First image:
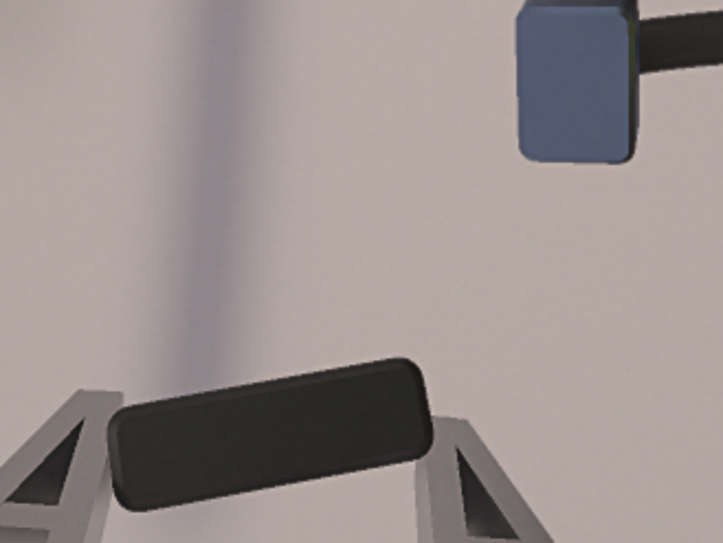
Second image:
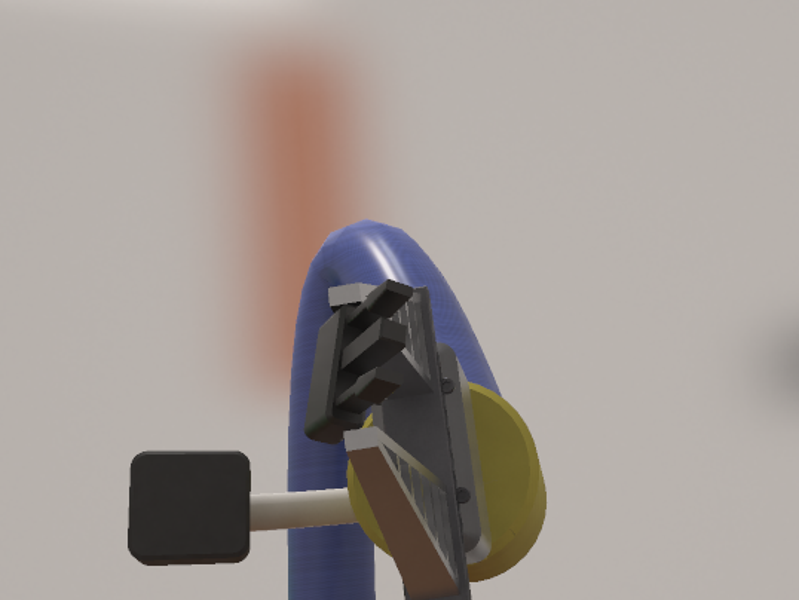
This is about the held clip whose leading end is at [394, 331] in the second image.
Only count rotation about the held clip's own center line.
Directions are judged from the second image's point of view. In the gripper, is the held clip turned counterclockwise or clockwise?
Clockwise

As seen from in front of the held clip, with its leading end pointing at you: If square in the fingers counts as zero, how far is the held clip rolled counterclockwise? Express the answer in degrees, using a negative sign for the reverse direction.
-14

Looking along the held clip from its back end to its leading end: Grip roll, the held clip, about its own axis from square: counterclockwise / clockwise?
Counterclockwise

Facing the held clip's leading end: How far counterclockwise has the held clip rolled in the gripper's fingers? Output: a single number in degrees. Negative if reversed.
-14
